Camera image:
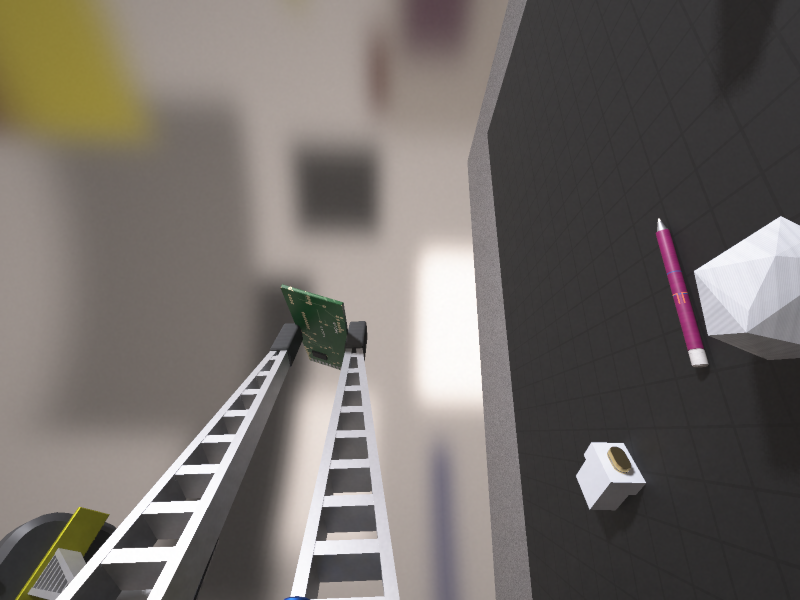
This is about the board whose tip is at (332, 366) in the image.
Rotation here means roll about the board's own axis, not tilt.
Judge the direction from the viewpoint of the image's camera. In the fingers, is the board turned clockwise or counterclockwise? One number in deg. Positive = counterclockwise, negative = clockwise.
-19
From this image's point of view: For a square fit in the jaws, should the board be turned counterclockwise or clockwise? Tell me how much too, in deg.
Counterclockwise, 19°
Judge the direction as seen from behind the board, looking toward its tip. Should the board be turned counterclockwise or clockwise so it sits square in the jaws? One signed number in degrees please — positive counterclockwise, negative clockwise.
19
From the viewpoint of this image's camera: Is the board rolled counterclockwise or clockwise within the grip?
Clockwise
